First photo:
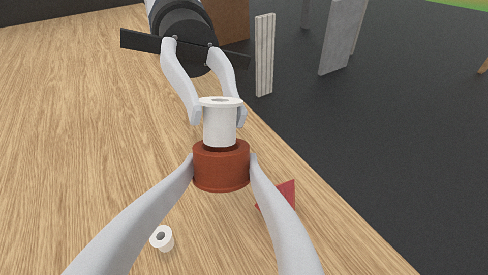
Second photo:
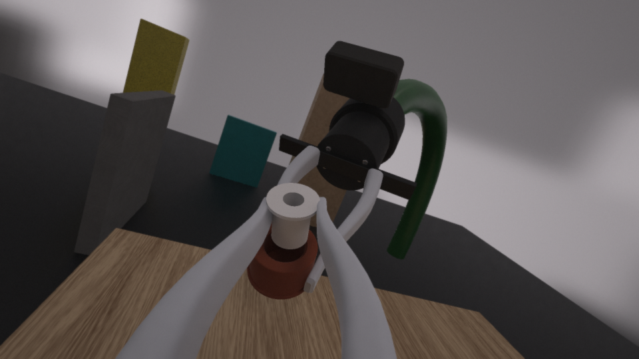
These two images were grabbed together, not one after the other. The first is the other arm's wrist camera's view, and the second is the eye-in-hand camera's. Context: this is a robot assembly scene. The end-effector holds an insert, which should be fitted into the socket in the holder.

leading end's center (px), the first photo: (219, 141)
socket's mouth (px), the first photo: (221, 145)
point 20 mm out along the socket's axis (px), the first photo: (220, 115)
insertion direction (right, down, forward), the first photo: [0.00, 0.96, 0.29]
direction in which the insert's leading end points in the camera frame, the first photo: [-0.04, 0.95, 0.31]
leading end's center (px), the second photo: (289, 235)
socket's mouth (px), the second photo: (285, 243)
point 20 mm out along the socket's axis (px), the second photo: (288, 218)
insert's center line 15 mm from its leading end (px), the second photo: (291, 215)
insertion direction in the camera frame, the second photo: [-0.16, 0.79, 0.60]
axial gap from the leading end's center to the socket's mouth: 3.9 mm
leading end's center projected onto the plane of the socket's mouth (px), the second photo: (288, 239)
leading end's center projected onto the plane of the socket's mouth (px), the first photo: (219, 147)
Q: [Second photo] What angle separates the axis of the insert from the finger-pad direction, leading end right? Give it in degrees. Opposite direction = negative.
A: -8
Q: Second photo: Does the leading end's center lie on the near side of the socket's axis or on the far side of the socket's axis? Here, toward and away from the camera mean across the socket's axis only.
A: far side
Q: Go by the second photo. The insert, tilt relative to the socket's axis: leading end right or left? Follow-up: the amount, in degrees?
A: 2° right
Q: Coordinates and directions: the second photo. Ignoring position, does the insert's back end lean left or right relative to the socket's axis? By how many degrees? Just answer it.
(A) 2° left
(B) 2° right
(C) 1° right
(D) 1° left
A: A
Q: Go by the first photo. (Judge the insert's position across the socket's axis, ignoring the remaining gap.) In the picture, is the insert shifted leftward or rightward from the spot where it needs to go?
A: It's shifted leftward.
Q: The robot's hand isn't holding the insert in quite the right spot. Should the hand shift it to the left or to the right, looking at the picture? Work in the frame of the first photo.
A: It should shift it to the right.
